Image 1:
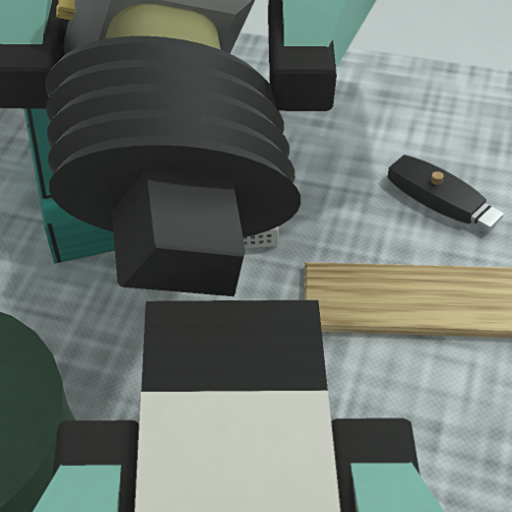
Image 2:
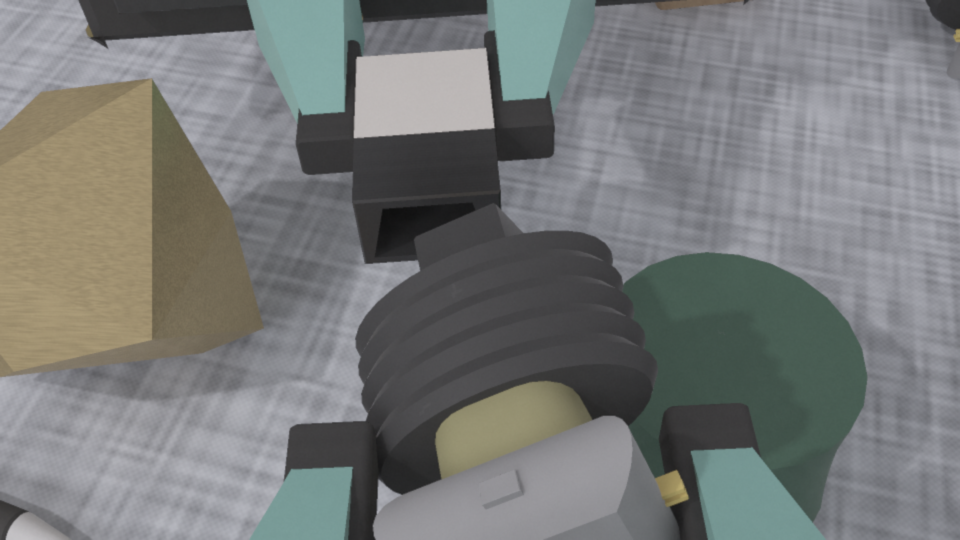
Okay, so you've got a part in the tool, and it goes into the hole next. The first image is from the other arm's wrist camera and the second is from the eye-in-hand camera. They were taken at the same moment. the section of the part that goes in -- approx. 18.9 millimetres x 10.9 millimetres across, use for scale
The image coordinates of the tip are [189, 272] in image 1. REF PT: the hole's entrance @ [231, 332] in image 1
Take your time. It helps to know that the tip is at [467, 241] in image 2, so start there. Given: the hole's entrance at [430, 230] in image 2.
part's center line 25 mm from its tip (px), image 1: [172, 145]
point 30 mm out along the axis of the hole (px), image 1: [227, 188]
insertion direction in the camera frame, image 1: [0.00, 0.75, -0.66]
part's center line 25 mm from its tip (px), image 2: [496, 358]
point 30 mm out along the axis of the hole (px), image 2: [435, 380]
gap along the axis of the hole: 7.5 mm
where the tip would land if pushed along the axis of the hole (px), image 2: [464, 207]
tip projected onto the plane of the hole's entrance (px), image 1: [189, 312]

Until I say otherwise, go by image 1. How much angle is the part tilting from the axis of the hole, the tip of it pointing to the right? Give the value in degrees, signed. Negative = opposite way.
7

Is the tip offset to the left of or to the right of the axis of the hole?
left

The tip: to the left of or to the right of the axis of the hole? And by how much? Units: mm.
6.1 mm left

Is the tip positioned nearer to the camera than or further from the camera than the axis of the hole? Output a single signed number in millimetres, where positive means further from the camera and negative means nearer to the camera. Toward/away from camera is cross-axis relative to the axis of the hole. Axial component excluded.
-4.8

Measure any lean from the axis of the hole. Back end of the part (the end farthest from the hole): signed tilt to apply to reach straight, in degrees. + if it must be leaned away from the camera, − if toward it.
7°

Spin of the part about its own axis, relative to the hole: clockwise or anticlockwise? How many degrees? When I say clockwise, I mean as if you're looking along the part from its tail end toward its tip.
19 degrees anticlockwise

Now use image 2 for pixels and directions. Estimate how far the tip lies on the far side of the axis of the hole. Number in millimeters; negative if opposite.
-5.0

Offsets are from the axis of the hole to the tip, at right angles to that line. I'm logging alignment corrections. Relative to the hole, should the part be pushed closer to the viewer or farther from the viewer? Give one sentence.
It should be pushed farther from the viewer.
